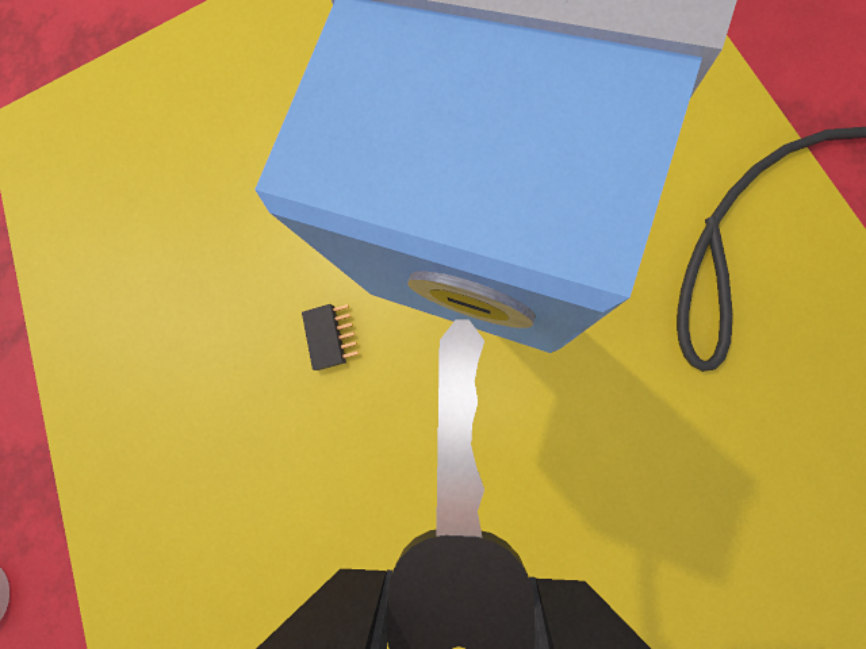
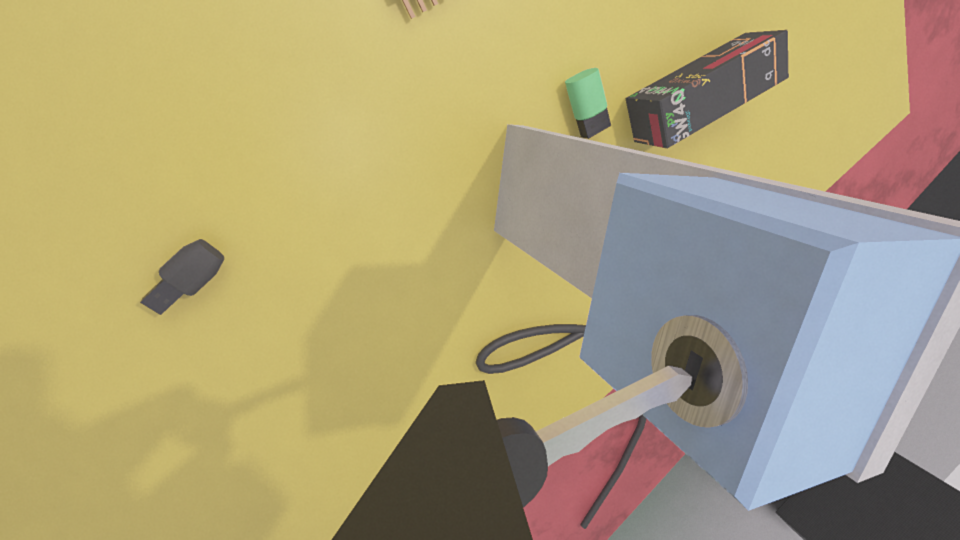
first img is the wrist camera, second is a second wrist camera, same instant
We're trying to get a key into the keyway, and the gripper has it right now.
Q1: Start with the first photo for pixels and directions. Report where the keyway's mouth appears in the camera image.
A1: (468,305)

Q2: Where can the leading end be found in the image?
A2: (462,321)

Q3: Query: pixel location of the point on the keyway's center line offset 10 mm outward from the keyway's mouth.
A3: (446,369)

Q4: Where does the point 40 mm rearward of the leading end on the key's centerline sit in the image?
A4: (459,626)

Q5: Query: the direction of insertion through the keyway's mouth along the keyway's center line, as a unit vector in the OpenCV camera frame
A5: [0.33, -0.94, 0.11]

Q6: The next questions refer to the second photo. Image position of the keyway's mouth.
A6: (692,370)

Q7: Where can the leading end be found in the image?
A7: (686,376)

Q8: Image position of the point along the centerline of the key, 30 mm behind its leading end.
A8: (533,454)

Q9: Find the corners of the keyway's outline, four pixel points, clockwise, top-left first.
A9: (691,350), (703,357), (692,390), (681,382)

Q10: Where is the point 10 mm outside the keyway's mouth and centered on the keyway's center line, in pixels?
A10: (648,378)

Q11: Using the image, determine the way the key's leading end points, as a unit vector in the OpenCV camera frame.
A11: [0.90, -0.34, 0.27]

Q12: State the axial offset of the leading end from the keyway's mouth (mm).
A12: 2.7 mm

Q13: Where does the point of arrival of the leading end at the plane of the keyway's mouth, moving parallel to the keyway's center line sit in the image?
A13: (697,374)

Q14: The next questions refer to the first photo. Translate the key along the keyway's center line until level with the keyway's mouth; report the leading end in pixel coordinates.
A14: (468,303)

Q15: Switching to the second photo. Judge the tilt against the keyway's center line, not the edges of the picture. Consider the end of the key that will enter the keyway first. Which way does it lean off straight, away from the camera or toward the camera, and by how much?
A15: Toward the camera, 13°

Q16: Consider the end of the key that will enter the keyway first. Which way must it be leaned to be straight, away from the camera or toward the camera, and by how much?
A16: Away from the camera, 13°

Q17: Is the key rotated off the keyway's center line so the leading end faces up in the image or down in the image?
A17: Up

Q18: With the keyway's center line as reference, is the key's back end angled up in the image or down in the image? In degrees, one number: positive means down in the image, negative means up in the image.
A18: 14

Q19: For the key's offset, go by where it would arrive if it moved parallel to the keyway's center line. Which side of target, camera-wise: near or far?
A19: Near.

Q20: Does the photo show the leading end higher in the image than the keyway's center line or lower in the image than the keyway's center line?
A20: Lower

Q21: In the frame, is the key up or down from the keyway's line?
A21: It's down from the line in the frame.

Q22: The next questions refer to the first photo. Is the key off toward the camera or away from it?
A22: toward
